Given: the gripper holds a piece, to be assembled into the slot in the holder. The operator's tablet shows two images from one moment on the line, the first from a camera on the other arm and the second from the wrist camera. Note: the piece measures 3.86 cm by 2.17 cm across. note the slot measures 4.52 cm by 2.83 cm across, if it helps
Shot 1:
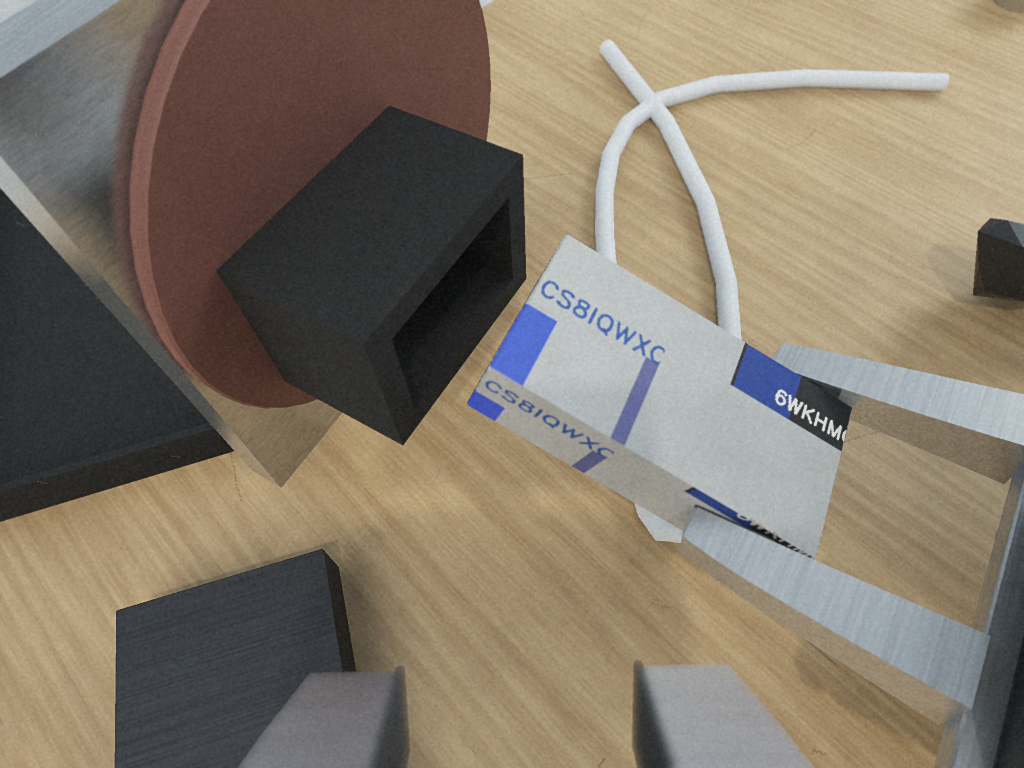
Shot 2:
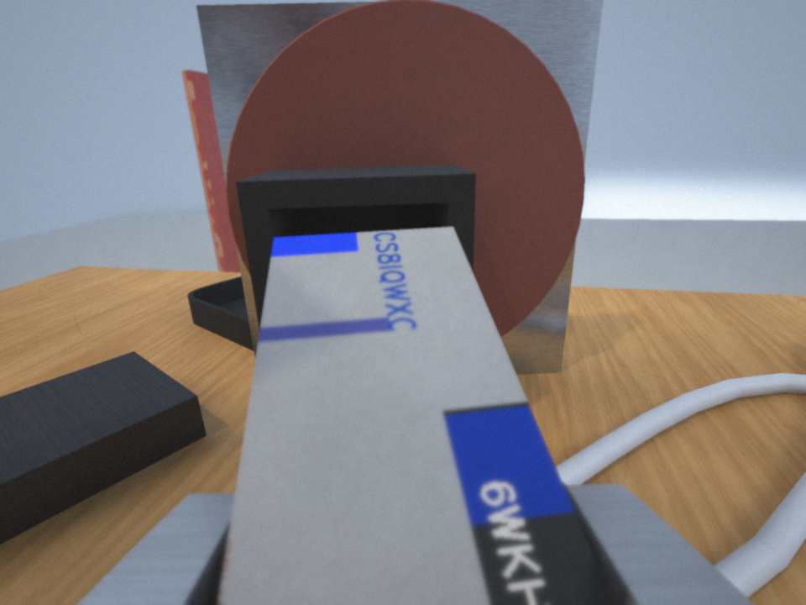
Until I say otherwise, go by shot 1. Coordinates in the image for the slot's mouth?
(461, 304)

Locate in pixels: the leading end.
(515, 319)

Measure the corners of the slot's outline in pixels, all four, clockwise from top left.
(508, 197), (513, 279), (414, 409), (391, 339)

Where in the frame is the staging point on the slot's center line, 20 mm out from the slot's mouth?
(536, 339)

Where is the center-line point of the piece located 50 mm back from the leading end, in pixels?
(703, 431)

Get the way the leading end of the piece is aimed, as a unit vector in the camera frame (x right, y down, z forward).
[-0.86, -0.51, -0.06]

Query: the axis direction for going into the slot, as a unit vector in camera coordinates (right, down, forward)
[-0.86, -0.42, 0.29]

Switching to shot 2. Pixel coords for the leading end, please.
(367, 271)

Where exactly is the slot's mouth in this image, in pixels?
(362, 260)

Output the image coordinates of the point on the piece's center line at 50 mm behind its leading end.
(393, 473)

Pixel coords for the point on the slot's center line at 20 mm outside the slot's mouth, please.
(358, 284)

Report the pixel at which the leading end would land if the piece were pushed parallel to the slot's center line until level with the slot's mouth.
(368, 256)

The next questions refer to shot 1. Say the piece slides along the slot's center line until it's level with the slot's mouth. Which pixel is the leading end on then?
(464, 296)

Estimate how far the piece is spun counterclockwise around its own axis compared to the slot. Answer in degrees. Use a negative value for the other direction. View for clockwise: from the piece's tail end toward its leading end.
-1

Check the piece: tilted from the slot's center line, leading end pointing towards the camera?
Yes

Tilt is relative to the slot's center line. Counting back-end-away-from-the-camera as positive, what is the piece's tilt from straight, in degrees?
20 degrees

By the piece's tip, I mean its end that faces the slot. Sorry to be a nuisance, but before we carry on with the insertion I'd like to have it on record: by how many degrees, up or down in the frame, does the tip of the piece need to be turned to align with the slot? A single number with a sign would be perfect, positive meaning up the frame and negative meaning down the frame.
-6°

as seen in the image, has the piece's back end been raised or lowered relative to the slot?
it's been lowered.

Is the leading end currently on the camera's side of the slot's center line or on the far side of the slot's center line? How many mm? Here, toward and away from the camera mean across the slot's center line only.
0 mm

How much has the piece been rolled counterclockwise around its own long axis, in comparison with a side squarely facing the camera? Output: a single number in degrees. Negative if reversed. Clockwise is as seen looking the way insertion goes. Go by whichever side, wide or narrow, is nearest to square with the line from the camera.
-32

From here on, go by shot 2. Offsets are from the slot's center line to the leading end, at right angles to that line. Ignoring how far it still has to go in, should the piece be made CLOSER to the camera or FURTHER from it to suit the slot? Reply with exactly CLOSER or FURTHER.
FURTHER

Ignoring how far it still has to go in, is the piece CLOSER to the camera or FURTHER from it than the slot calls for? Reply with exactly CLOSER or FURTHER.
CLOSER

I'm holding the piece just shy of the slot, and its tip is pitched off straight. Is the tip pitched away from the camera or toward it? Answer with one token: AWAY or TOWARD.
TOWARD
